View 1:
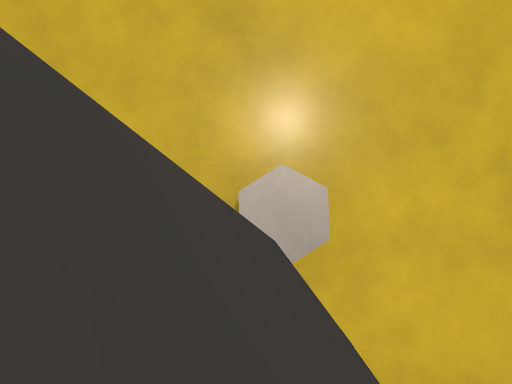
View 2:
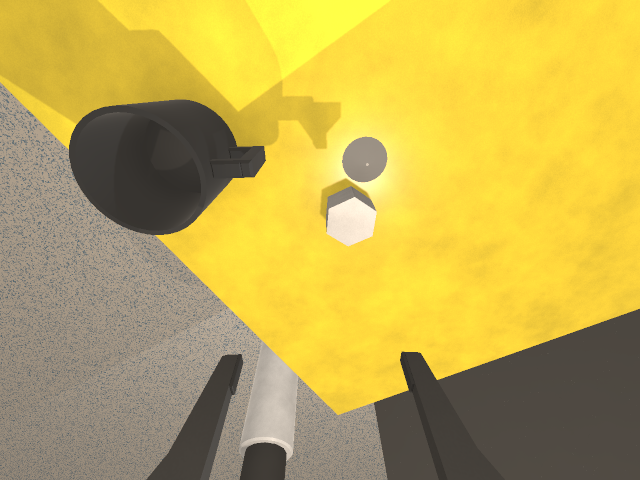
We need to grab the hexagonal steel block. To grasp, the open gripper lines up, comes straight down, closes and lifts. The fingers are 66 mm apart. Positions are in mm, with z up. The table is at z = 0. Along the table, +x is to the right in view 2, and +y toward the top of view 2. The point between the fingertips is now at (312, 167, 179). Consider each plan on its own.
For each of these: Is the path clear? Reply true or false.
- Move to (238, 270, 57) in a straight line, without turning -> false
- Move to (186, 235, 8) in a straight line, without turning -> false
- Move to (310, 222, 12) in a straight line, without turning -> false
